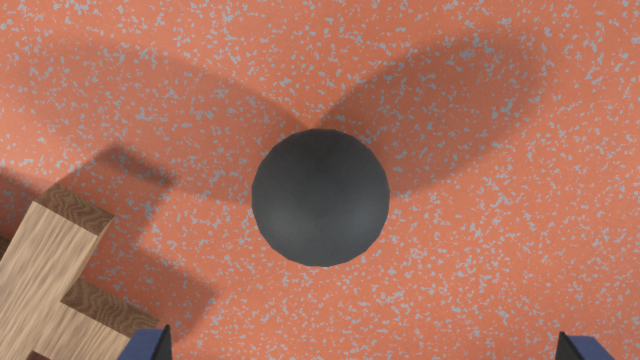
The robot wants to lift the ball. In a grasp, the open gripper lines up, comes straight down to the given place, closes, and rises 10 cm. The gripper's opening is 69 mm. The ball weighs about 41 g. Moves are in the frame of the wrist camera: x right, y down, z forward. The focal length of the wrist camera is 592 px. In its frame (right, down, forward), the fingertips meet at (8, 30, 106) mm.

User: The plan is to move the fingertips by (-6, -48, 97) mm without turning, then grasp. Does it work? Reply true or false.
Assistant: false
